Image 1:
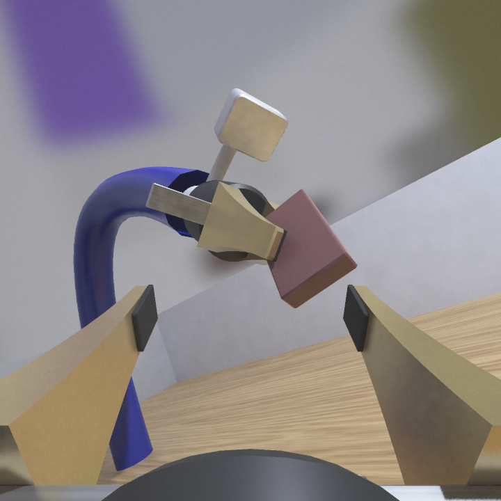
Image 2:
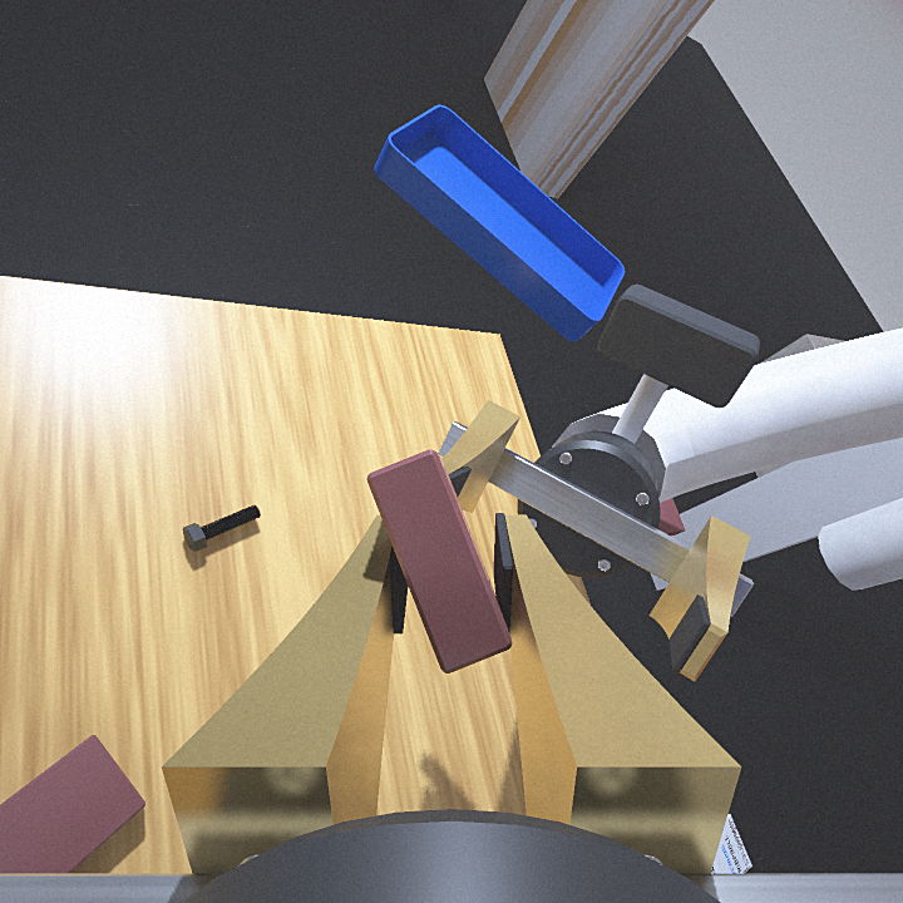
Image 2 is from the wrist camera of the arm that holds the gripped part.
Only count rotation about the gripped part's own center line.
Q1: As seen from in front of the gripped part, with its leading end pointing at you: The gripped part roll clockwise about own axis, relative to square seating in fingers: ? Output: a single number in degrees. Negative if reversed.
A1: 22
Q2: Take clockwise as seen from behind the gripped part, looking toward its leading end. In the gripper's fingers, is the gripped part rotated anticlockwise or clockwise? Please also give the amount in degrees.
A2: Anticlockwise, 22°
